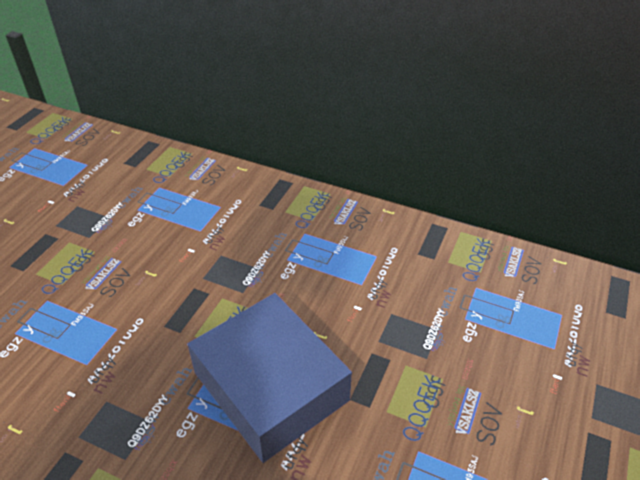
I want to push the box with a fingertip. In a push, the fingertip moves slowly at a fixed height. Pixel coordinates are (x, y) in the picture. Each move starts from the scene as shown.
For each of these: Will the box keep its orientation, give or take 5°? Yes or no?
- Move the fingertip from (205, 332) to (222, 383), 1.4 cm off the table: No
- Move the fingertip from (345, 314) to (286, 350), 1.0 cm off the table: No
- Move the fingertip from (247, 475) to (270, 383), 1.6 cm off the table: No
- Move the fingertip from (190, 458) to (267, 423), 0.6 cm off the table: No
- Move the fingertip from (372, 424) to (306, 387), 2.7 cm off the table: Yes
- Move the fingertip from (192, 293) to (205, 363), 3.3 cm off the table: No
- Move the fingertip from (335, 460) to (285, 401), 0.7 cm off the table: Yes
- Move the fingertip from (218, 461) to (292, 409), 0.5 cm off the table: No
